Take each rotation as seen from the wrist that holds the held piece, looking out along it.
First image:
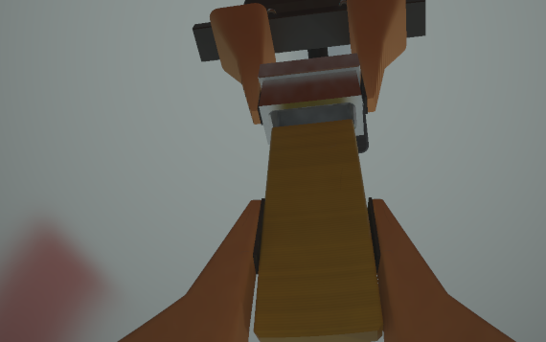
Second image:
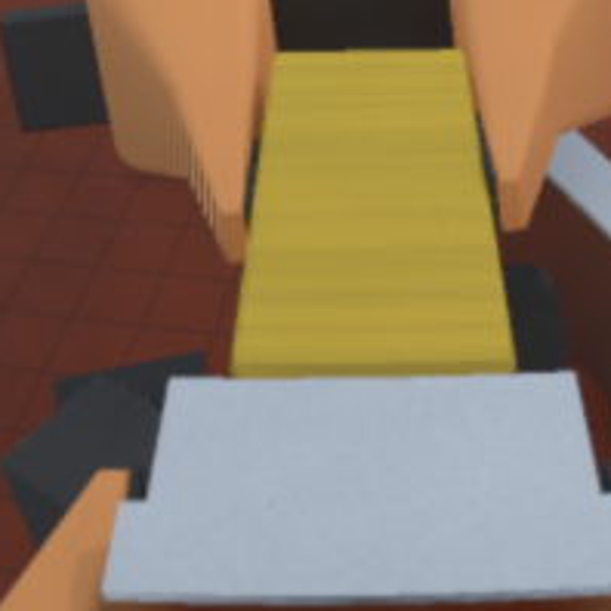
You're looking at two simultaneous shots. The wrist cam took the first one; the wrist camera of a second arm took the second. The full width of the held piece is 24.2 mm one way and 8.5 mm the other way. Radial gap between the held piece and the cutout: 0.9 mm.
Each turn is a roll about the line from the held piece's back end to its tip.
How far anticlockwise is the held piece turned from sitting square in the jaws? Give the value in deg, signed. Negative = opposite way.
6
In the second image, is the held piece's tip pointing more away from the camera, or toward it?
toward
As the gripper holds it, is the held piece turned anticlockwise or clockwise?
anticlockwise
